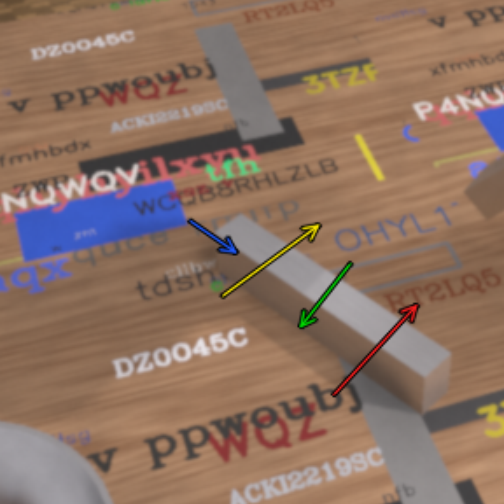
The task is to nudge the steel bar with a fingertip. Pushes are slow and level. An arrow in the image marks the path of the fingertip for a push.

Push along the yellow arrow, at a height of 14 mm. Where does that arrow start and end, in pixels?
From (222, 295) to (317, 225)

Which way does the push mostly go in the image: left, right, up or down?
right

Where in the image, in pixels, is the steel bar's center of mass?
(327, 309)

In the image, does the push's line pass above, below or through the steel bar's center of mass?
Above it

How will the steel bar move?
It slides, and turns clockwise by about 45° (seen from above).
